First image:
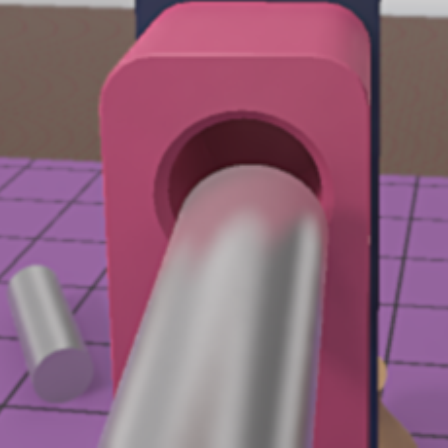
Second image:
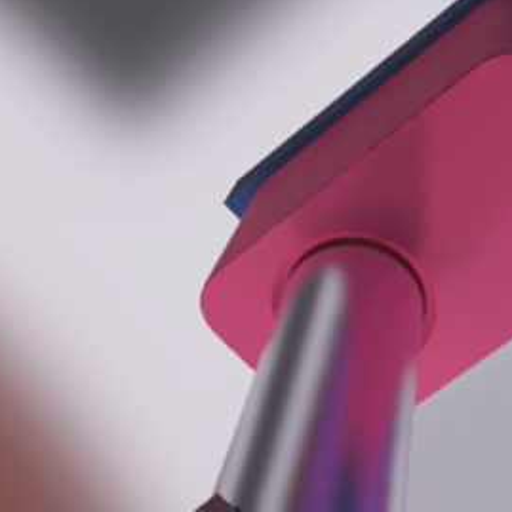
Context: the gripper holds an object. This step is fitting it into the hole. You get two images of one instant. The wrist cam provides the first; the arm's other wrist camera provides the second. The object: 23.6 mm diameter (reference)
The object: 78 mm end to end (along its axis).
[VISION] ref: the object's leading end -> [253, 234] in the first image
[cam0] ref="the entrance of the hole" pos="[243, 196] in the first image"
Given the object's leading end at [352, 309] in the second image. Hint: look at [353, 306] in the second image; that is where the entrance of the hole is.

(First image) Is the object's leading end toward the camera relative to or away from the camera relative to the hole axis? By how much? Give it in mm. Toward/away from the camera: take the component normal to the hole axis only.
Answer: Away, 3 mm
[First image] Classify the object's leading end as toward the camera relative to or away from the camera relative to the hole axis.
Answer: Away
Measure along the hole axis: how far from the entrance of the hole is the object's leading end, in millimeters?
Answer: 7 mm
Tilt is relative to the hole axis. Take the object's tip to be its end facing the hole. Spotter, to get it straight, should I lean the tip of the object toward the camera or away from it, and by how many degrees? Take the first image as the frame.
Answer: Away from the camera, 4°
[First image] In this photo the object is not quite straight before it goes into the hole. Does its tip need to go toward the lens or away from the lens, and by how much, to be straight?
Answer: Away from the lens, 4°
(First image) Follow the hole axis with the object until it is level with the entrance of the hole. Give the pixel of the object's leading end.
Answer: [257, 216]
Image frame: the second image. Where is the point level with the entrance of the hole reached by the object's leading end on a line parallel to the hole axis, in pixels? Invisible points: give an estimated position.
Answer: [359, 287]
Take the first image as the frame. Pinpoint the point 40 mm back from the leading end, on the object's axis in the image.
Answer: [218, 400]
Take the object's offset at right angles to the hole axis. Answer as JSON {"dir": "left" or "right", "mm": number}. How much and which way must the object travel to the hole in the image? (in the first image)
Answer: {"dir": "left", "mm": 3}
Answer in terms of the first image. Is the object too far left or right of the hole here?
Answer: right
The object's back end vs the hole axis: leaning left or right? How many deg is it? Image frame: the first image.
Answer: Right, 1°
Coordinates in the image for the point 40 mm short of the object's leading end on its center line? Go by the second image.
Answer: [317, 469]
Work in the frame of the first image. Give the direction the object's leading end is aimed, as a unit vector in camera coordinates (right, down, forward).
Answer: [0.00, -0.27, 0.96]
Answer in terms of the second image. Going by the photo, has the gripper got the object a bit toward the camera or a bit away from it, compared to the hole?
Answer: A bit toward the camera, 4 mm.
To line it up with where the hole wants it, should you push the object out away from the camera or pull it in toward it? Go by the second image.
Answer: Push out
